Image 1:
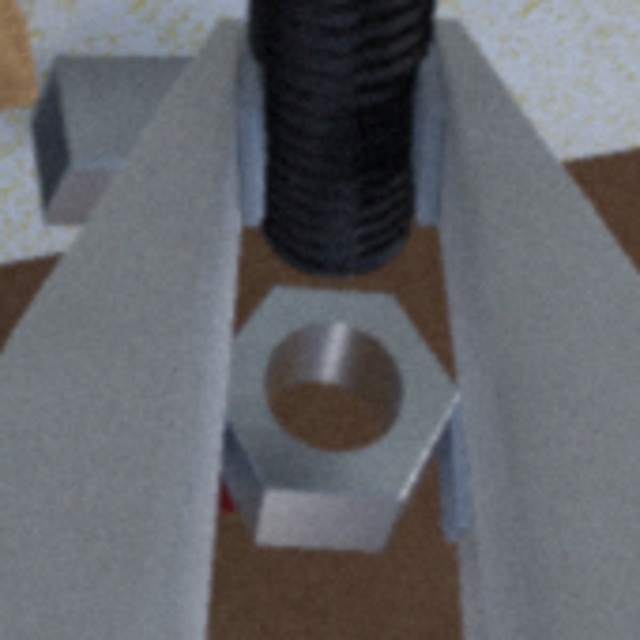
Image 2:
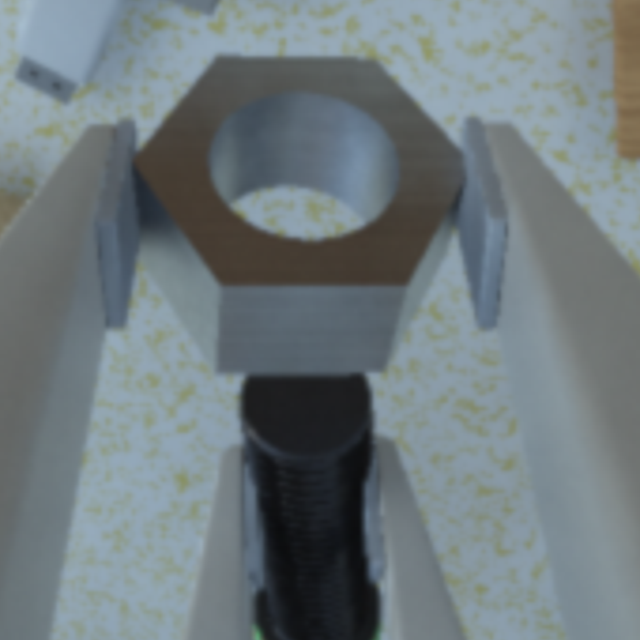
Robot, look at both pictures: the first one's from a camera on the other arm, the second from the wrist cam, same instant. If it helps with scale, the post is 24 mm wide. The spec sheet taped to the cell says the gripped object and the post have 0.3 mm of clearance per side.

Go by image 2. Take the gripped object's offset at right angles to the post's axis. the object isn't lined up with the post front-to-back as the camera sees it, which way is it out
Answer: forward, toward the camera
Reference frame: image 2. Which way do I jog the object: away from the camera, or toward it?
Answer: away
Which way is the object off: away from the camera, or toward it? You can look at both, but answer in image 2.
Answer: toward
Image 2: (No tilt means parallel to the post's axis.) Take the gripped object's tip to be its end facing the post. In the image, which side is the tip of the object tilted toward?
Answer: Left
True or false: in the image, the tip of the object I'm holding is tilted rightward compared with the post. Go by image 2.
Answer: False
